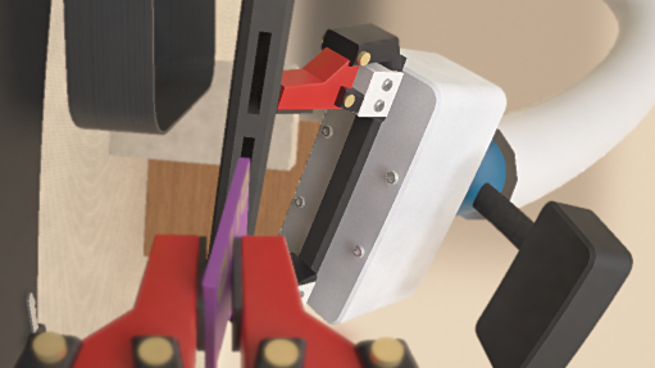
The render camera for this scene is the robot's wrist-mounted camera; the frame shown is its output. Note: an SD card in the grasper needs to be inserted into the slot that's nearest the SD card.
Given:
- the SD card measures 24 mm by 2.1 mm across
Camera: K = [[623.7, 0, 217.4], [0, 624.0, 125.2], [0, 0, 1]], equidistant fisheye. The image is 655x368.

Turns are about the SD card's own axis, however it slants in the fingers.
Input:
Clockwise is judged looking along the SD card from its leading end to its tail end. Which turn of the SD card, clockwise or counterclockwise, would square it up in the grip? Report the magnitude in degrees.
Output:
Counterclockwise, 1 degree
